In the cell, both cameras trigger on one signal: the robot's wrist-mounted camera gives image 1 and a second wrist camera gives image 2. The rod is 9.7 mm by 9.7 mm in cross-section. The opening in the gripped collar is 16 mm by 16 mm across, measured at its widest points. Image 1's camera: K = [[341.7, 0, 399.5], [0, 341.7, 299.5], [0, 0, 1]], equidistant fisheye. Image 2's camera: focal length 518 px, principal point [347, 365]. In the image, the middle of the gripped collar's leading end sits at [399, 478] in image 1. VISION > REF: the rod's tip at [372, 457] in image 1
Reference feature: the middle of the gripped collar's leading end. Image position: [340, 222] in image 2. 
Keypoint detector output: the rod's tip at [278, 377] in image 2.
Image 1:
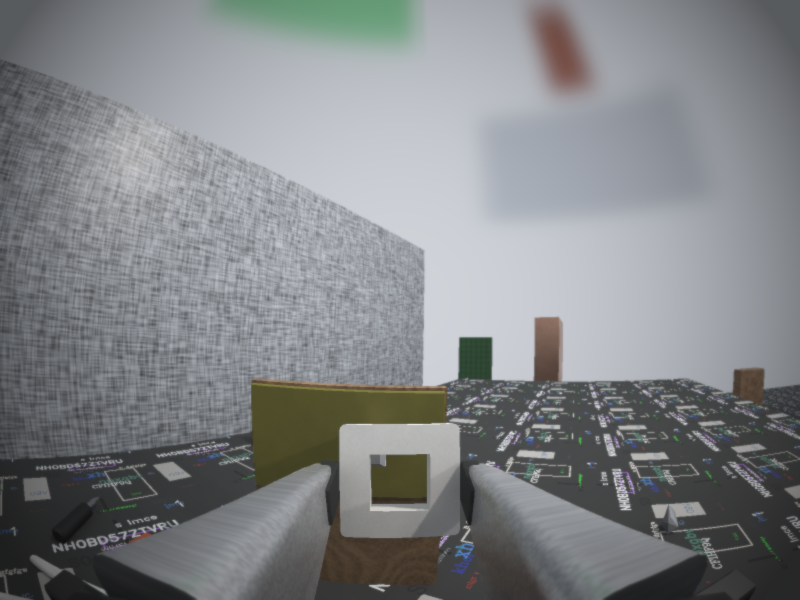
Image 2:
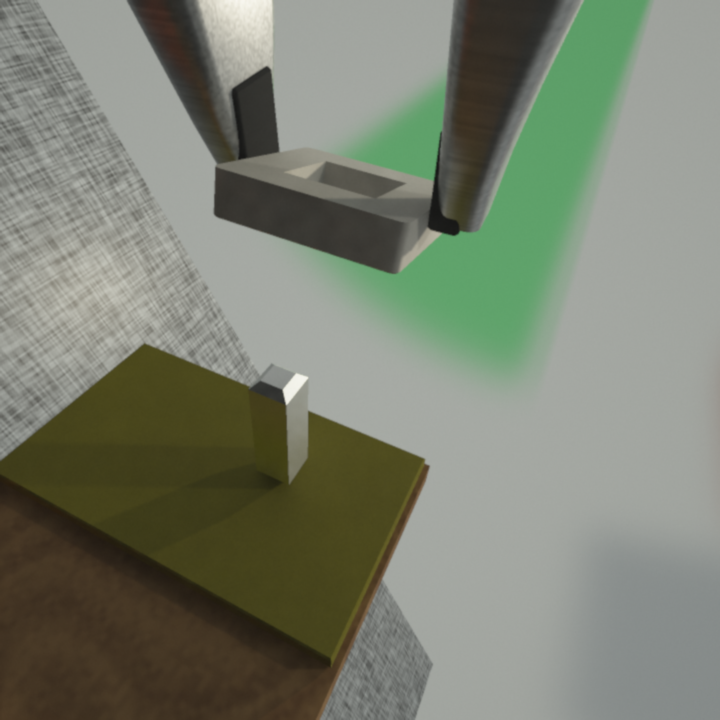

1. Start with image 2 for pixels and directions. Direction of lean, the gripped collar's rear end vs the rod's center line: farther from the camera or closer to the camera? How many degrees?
11° farther
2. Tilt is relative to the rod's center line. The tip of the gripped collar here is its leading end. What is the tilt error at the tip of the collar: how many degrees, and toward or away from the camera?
11° toward the camera
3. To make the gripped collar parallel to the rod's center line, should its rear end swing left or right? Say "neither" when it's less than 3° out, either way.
left
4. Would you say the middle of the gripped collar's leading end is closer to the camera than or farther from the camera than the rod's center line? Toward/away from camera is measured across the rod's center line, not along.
farther
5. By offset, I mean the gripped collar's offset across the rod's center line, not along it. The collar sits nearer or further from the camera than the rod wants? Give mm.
Further, 1.4 mm.
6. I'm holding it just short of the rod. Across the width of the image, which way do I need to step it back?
To the left.
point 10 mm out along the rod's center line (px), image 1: [371, 466]
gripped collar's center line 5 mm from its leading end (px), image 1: [399, 481]
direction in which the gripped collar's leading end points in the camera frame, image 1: [-0.04, 0.33, 0.94]
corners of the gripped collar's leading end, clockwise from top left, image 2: [209, 215], [302, 185], [448, 228], [396, 276]
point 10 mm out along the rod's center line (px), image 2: [276, 342]
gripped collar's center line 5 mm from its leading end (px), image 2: [345, 194]
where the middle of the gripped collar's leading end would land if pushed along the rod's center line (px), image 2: [332, 372]
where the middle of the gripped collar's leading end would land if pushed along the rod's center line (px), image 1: [398, 441]
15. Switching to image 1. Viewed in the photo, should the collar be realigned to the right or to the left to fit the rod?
Left
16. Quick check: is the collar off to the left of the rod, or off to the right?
It's off to the right.
